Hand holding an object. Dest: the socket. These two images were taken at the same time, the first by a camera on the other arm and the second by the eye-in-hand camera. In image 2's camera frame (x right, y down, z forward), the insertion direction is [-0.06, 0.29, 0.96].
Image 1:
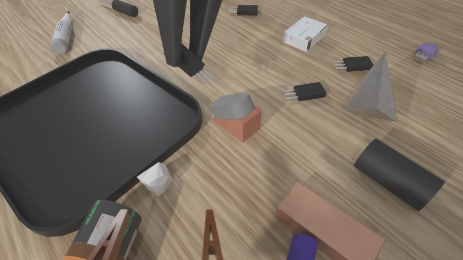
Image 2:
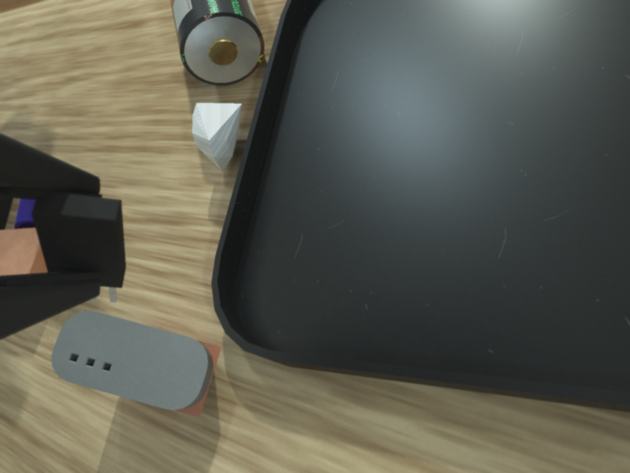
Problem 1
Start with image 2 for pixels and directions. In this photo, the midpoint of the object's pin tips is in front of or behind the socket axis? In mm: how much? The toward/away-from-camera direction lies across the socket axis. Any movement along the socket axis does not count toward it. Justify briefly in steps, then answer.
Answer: Image 2: tip at [93, 298], socket at [90, 362]
Image 1: tip at [208, 80], socket at [238, 97]
Let g be the gap along the axis, d the offset away from image 2's camera, and s the offset downward in image 2
s ≈ -16.2 mm
In image 2 it looks 3.9 mm out along the axis: 0.32 g + 0.94 d + 0.13 s = 3.9
In image 1 it looks 21.9 mm out along the axis: 0.97 g - 0.23 d + 0.12 s = 21.9
Solving: g = 24.1 mm, d = -1.8 mm
Final answer: 1.8 mm in front

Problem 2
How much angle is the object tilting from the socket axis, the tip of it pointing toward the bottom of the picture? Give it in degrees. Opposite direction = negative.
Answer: 22

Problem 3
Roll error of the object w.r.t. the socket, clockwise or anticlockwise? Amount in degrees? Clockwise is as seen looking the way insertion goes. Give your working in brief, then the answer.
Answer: Across its tip, its midline runs from [69, 296] to [116, 300]
Matched to the socket, that would run from [71, 291] to [115, 304]
So it's rolled about 14° anticlockwise
Final answer: 14° anticlockwise

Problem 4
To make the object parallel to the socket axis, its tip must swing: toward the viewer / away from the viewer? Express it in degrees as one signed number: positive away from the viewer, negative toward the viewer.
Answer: -4

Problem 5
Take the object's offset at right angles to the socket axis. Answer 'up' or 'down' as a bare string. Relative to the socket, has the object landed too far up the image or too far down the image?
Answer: up

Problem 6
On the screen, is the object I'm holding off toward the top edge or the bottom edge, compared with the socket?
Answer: top
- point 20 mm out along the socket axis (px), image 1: [227, 75]
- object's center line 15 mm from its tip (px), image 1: [194, 67]
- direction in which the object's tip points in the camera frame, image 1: [0.71, 0.58, 0.40]
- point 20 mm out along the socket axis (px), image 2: [64, 357]
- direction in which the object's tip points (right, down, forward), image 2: [-0.23, 0.58, 0.78]
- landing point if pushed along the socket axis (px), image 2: [119, 312]
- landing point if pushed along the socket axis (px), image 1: [222, 107]
